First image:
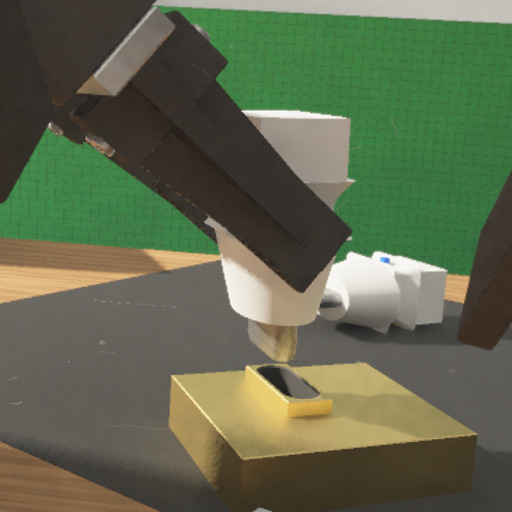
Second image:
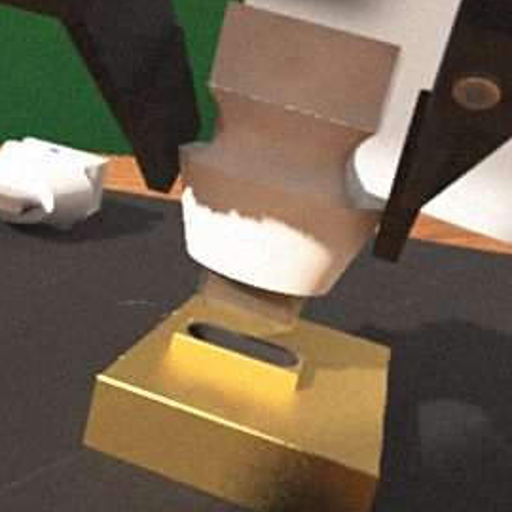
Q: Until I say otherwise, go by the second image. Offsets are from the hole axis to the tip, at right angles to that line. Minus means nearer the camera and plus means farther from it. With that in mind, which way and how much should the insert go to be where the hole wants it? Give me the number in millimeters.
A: +6.1 mm
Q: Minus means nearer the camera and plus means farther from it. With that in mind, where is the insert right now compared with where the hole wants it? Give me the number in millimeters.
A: -6.1 mm
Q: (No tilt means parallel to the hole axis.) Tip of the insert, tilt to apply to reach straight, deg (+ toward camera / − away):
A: 3°
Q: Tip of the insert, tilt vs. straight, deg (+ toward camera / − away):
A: -3°
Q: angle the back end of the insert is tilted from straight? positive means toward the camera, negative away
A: +3°
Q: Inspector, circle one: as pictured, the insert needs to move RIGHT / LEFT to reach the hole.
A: Right
